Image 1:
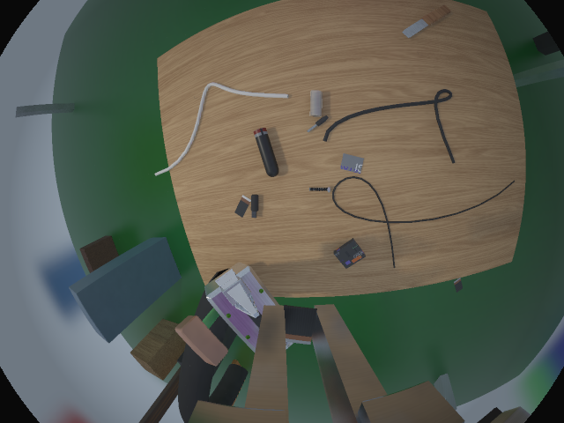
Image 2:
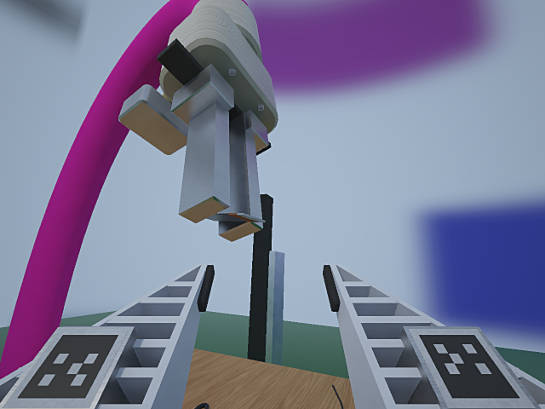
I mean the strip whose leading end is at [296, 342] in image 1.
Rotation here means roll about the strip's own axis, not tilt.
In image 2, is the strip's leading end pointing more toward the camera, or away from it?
Toward
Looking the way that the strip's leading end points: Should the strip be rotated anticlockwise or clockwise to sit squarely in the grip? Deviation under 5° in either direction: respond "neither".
Anticlockwise
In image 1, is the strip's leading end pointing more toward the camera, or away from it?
Away
